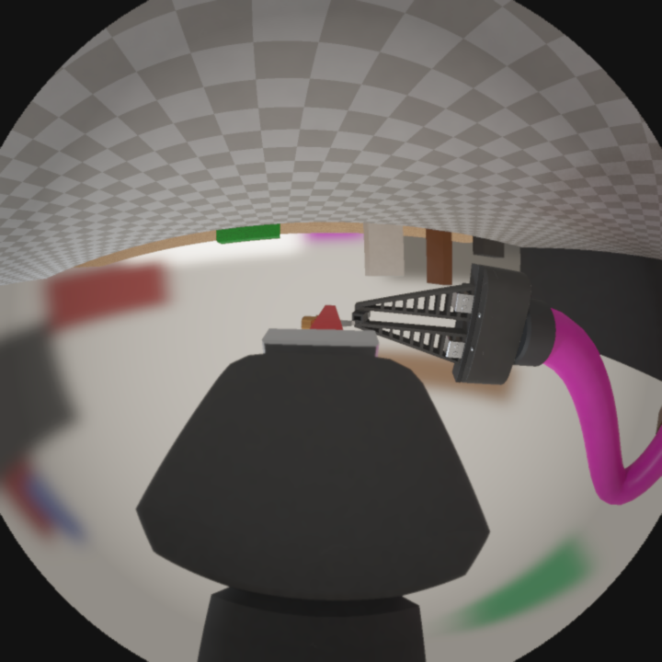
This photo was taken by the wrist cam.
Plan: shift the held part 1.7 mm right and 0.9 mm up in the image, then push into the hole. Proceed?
Not yet. Swing the held part's tail end 18.1° down in the image, pivoting on its leading end. Then make that move, and slide it straight in.
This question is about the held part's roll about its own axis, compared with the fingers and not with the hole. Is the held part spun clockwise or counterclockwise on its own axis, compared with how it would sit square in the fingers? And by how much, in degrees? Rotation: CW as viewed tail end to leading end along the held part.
Unclear from this view: somewhere between 4.0° clockwise and 31.0° counterclockwise. I'd look again from closer, or from another side.
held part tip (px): x=351, y=322
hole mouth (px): x=357, y=318
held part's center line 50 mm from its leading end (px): x=328, y=323
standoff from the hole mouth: 12.2 mm
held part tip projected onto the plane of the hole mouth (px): x=355, y=318
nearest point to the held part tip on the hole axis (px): x=353, y=322
